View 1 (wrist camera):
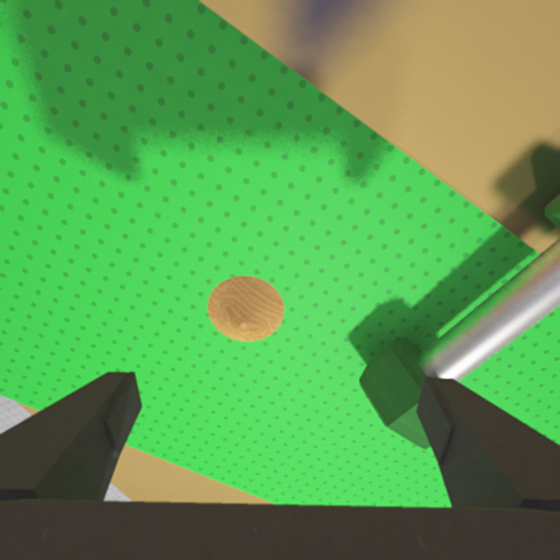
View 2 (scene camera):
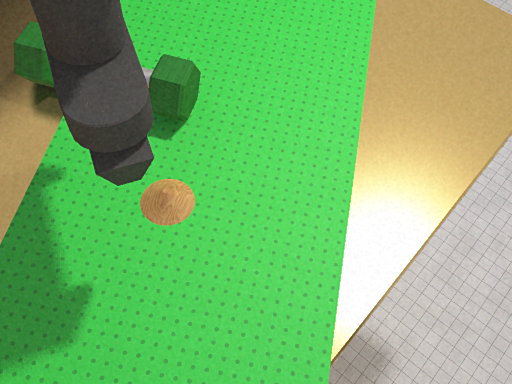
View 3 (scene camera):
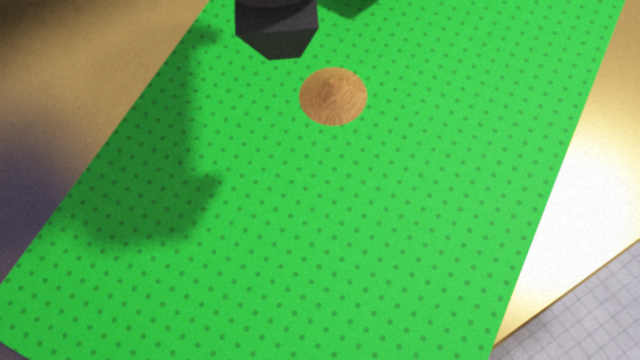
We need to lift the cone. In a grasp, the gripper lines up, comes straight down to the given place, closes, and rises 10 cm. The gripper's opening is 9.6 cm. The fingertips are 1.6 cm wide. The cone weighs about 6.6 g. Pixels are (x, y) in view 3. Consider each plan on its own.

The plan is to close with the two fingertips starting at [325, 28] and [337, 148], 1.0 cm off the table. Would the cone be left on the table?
Yes.

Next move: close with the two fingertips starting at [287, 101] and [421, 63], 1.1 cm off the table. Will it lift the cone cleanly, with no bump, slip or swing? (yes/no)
no

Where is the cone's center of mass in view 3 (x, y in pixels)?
[332, 92]
